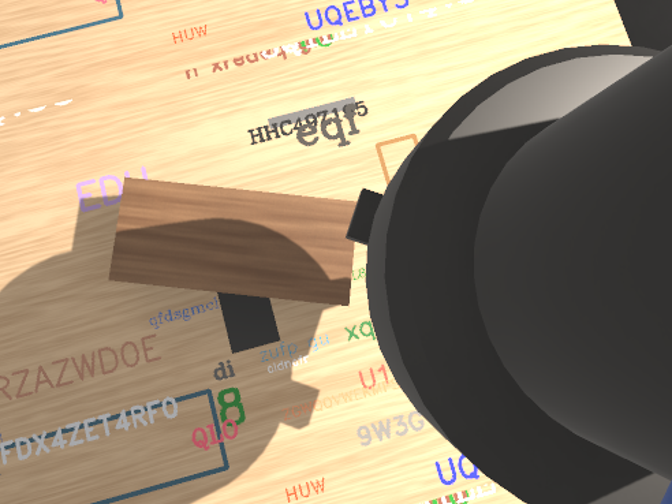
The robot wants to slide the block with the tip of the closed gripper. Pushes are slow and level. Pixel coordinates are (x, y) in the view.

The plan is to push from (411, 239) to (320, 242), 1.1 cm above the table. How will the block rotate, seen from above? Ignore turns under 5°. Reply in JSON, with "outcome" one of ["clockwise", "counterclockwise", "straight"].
{"outcome": "straight"}
